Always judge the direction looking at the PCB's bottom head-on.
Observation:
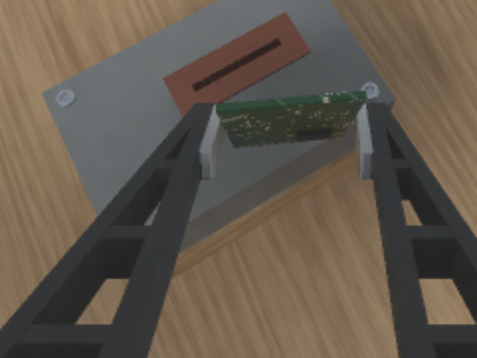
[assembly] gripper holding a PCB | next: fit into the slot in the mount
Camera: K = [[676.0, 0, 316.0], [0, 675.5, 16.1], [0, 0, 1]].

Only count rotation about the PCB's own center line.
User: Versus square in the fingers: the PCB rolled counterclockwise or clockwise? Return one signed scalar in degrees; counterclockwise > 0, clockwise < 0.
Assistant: -6

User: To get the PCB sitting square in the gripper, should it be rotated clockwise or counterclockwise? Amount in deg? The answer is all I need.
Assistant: counterclockwise, 6 degrees
